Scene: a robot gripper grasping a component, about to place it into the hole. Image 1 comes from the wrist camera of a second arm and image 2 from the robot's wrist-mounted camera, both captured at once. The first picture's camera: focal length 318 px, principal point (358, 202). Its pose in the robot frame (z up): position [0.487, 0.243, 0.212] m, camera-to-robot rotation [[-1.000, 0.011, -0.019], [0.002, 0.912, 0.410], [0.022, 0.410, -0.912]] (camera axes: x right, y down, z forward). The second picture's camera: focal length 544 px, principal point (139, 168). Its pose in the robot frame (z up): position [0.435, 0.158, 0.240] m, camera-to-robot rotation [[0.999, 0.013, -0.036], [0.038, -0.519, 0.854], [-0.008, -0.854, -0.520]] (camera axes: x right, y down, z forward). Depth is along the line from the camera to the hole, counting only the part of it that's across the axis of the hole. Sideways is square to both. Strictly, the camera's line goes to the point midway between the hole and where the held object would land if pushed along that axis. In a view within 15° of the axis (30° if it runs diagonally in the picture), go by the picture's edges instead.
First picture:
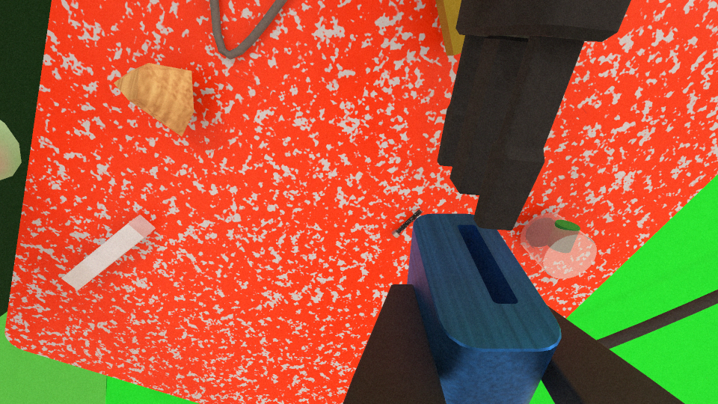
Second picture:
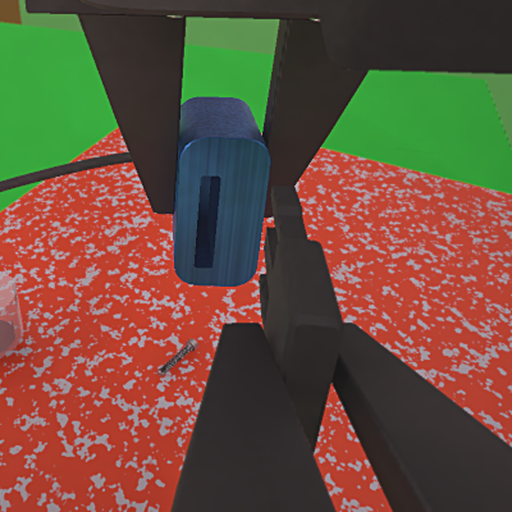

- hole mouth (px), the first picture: (483, 257)
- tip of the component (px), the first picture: (467, 188)
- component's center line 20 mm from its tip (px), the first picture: (498, 79)
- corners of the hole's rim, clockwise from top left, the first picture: (456, 224), (475, 224), (519, 303), (494, 303)
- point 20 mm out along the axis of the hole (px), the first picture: (498, 195)
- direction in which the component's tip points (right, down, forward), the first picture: [-0.09, 0.88, 0.47]
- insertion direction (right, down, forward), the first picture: [0.00, 0.87, 0.50]
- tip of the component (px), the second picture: (276, 237)
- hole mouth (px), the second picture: (207, 224)
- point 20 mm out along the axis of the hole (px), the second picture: (212, 261)
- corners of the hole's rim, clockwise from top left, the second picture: (200, 175), (221, 176), (212, 268), (193, 267)
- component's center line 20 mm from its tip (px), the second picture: (284, 290)
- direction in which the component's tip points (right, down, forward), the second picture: [0.13, -0.46, 0.88]
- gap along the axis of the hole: 29.7 mm
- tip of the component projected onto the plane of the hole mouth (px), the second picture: (257, 183)
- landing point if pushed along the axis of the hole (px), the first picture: (446, 297)
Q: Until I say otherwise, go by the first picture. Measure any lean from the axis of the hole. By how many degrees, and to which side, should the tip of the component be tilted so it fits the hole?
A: 4° to the right
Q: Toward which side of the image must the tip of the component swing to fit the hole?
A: Right
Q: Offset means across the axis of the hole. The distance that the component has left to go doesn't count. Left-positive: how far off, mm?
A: 6.6 mm
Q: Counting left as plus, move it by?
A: -6.6 mm
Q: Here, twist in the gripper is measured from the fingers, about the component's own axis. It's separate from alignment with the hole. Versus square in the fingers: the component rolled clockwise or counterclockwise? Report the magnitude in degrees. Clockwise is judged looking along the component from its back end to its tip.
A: 0°
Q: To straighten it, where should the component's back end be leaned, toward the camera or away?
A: It should be leaned toward the camera.
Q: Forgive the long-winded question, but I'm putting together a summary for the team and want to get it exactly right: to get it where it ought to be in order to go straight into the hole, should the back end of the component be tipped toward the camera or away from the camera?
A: Toward
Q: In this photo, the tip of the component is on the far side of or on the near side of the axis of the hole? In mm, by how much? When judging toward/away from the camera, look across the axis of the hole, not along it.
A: 19.2 mm to the near side
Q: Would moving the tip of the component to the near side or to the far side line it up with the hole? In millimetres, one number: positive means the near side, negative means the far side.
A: -19.2
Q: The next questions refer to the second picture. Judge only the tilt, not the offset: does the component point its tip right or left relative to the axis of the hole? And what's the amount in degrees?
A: 6° right
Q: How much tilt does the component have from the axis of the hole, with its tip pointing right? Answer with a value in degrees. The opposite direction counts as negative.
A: +6
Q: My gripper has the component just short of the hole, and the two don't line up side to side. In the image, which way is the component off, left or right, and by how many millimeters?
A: Right, 17.5 mm
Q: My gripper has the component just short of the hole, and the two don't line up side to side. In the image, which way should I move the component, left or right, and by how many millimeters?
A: Left, 17.5 mm
